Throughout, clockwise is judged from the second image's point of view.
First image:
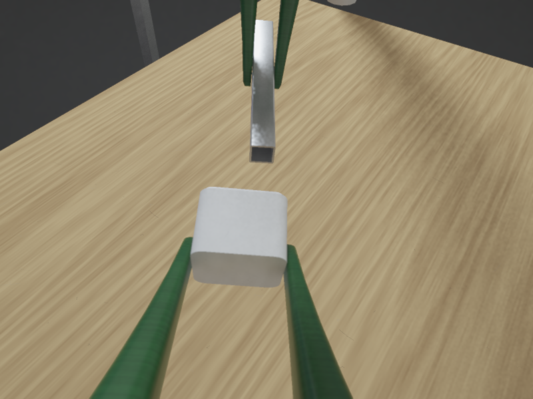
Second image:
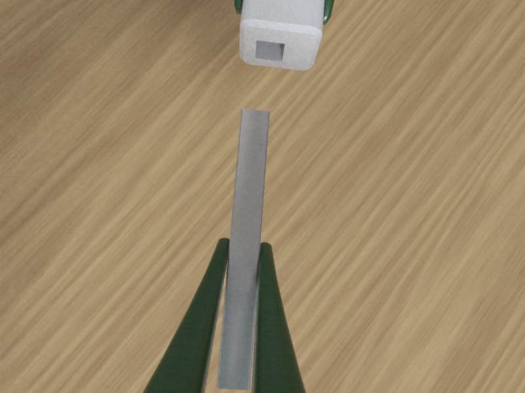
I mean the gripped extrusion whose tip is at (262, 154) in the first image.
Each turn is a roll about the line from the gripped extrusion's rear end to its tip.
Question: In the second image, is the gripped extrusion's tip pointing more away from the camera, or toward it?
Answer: Away
